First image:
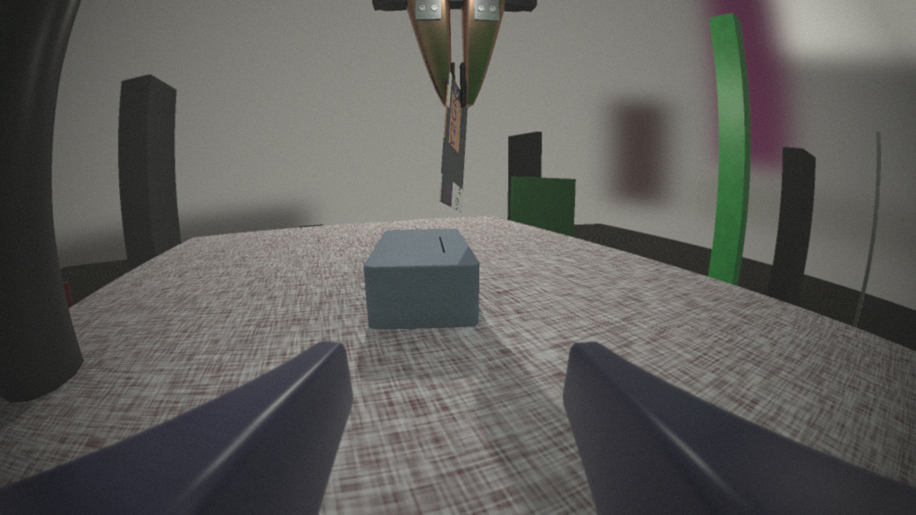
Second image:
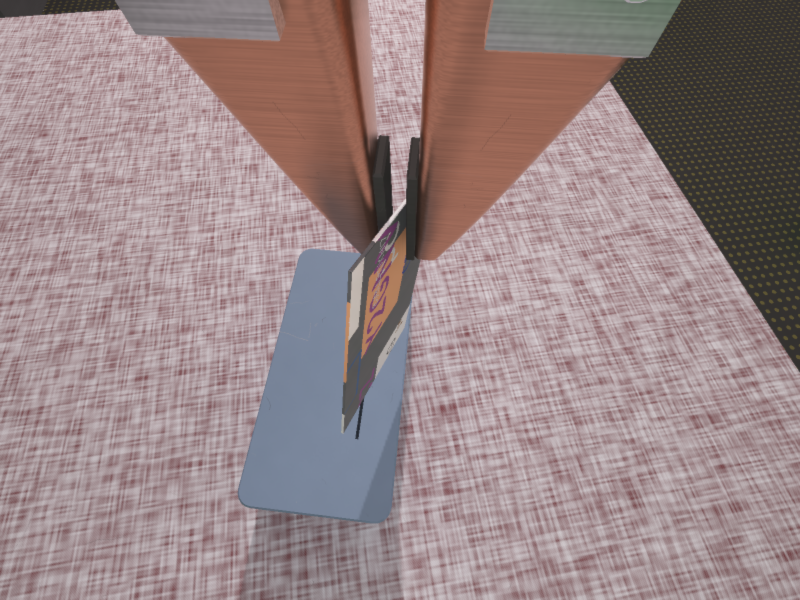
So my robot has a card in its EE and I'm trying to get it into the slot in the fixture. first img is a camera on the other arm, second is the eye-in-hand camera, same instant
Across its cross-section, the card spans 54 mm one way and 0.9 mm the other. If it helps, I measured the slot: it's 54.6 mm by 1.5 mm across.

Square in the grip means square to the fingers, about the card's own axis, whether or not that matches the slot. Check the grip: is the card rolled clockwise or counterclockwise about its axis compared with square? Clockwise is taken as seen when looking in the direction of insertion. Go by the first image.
Clockwise
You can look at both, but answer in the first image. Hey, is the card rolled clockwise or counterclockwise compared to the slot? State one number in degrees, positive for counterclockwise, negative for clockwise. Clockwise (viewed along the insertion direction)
-20
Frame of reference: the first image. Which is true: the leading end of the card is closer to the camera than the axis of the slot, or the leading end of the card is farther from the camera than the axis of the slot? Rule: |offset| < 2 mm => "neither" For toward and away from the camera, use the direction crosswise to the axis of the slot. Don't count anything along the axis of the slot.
Closer
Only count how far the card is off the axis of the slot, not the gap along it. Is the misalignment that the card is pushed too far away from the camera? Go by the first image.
No
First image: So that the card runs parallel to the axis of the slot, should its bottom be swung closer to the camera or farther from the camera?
Farther
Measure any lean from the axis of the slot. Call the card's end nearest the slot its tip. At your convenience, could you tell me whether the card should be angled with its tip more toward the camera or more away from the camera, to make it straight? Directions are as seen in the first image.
Away
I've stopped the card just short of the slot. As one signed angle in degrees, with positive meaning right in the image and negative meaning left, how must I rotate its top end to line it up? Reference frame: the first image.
-4°
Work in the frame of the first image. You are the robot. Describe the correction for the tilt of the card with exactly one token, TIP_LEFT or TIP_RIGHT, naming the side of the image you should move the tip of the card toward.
TIP_RIGHT
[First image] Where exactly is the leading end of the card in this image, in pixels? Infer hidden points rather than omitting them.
[451, 207]
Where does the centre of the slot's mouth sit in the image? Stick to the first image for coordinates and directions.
[441, 244]
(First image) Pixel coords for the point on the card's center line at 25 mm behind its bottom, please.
[453, 170]
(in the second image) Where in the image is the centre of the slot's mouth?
[365, 378]
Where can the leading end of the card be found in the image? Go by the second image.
[375, 374]
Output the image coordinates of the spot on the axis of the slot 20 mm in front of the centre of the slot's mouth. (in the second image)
[363, 364]
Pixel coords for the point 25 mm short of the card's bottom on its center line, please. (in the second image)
[381, 340]
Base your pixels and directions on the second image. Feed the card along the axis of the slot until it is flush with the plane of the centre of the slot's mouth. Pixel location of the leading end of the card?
[377, 391]
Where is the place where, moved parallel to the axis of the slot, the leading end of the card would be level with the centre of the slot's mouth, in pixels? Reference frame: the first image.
[451, 245]
